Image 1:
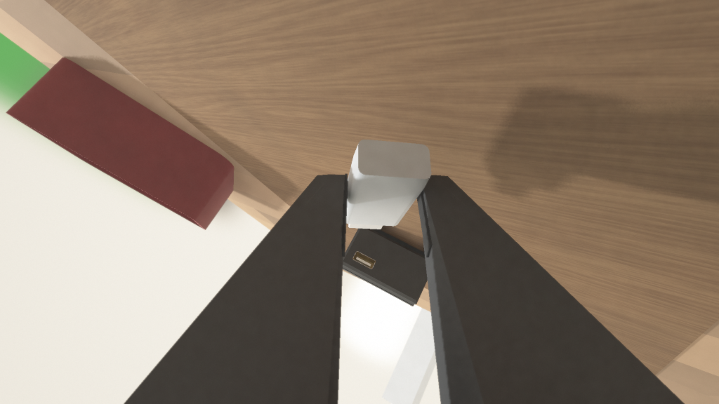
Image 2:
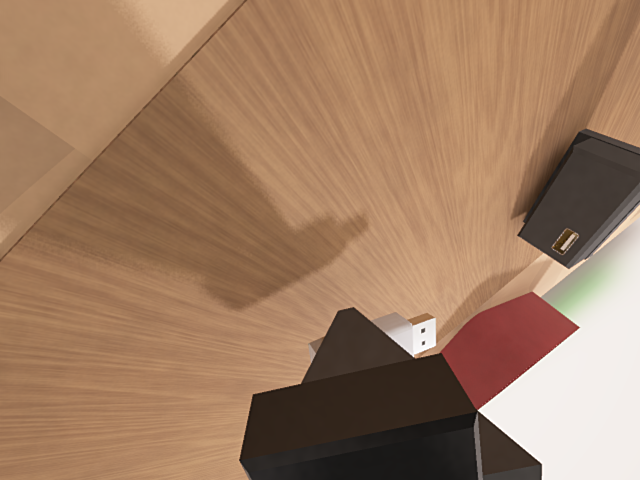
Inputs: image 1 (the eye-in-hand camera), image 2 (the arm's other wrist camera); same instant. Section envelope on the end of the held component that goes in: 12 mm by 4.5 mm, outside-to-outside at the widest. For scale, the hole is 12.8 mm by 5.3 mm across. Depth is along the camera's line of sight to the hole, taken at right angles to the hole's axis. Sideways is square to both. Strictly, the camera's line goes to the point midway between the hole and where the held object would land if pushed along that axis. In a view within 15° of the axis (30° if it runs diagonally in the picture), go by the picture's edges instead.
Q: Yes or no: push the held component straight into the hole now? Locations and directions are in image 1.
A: No. Swing the held component's tail end 8.3° to the left and 3.9° toward the bottom of the picture, pivoting on its tip. Twist it 27.5° clockwise, as seen from its tail end. Move the held component 1 mm to the right and 2 mm toward the top of the picture. Then push it straight in.
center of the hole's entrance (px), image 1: [364, 260]
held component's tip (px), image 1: [364, 223]
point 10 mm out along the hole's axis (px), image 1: [364, 256]
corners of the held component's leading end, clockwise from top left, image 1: [348, 216], [380, 218], [380, 229], [348, 228]
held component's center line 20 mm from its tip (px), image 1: [374, 201]
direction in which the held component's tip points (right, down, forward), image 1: [-0.14, 0.40, 0.91]
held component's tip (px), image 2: [431, 329]
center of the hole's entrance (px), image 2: [564, 241]
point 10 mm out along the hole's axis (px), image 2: [551, 249]
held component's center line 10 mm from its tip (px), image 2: [409, 337]
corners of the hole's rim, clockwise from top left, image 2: [567, 228], [578, 235], [562, 254], [551, 247]
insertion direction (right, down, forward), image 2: [0.87, -0.37, 0.33]
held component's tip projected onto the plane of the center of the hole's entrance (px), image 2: [568, 244]
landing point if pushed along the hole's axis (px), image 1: [362, 262]
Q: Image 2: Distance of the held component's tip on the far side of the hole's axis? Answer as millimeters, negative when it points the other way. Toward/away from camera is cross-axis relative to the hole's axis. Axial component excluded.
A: 0
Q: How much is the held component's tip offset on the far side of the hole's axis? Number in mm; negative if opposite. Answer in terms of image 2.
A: 0
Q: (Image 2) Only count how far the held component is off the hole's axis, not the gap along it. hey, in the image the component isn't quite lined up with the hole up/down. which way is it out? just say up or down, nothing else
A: down
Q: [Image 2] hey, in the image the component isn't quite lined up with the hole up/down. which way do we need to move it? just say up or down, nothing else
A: up
